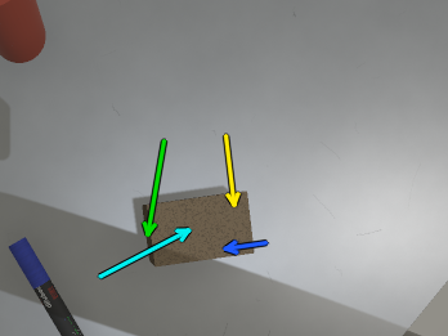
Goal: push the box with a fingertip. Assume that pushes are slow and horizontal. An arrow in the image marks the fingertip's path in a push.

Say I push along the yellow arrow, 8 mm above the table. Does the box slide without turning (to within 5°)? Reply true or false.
false
